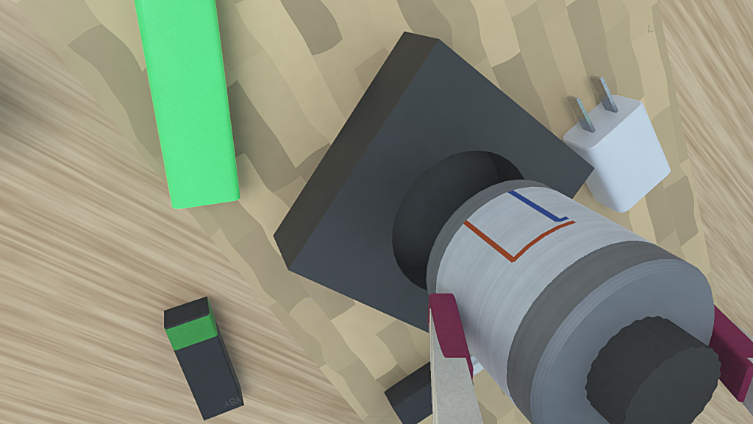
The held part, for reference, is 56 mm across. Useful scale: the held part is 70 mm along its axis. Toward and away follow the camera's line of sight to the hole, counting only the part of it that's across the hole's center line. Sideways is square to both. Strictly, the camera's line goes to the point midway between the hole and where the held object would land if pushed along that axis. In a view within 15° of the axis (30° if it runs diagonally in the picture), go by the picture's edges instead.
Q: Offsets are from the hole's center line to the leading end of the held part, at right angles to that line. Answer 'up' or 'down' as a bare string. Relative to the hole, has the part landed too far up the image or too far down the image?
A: down

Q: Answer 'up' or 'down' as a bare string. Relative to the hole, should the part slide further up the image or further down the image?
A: up
